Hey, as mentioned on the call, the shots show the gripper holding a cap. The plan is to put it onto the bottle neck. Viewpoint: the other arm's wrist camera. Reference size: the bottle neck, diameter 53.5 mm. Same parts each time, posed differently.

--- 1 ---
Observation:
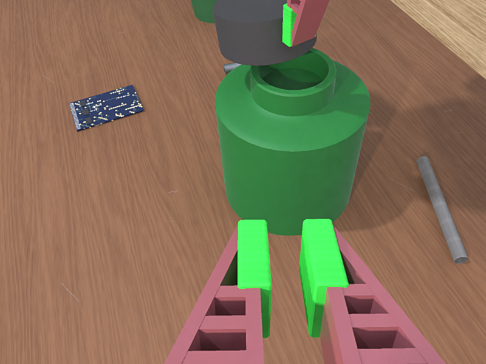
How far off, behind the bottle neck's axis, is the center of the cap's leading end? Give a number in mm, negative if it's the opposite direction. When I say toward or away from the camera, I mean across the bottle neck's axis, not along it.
9
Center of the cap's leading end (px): [267, 42]
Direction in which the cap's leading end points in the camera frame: [0.13, 0.74, 0.66]

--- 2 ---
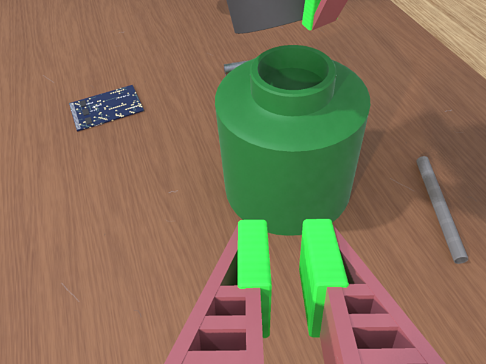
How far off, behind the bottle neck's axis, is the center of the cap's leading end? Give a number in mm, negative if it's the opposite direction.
2
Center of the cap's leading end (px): [285, 19]
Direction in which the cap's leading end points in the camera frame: [0.25, 0.88, 0.40]

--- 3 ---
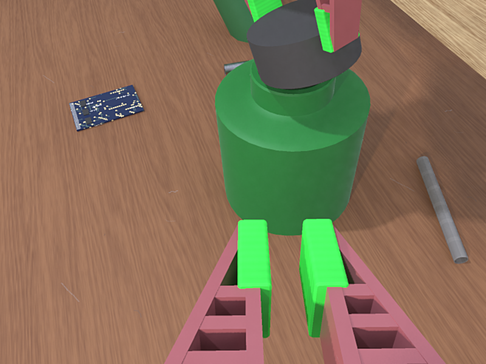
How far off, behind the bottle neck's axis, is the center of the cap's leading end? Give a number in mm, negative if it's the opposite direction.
-11
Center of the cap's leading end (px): [309, 60]
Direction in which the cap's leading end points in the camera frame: [0.31, 0.73, 0.61]

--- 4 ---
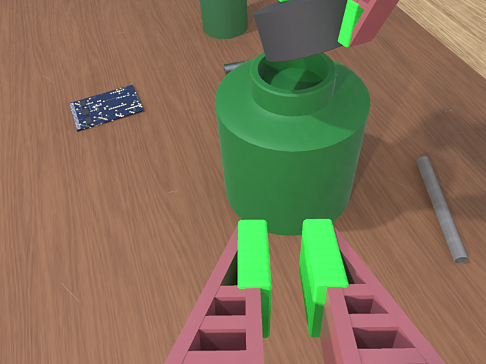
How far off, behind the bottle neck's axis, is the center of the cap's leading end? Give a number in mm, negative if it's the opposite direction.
-10
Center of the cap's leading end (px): [317, 42]
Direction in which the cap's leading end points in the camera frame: [0.30, 0.86, 0.41]

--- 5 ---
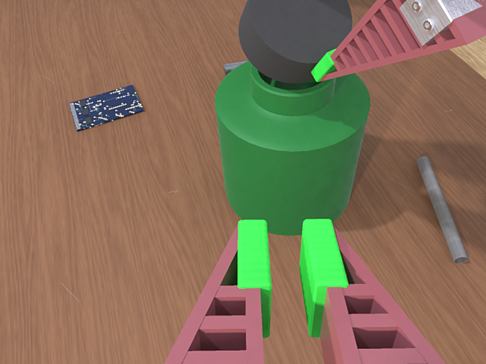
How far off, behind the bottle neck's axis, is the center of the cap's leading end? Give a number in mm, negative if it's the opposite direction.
6
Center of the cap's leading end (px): [286, 37]
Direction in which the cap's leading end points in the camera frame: [-0.23, 0.21, 0.95]
